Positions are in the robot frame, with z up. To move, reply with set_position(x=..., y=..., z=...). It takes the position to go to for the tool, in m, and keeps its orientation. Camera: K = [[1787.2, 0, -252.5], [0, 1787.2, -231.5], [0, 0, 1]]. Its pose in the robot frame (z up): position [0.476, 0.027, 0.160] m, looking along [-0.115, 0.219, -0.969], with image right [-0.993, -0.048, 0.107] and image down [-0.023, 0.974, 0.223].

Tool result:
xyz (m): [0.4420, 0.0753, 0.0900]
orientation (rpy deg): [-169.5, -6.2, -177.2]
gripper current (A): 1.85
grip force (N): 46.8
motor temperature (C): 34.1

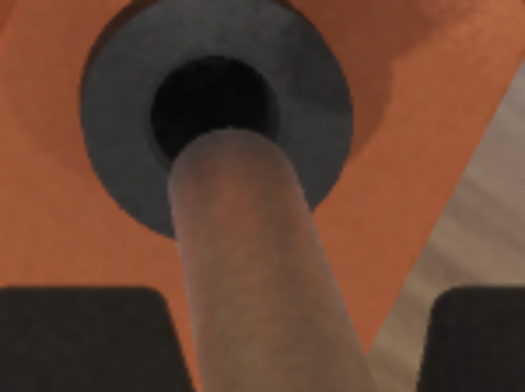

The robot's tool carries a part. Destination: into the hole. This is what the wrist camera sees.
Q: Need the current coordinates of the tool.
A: [0.4420, 0.0753, 0.0900]
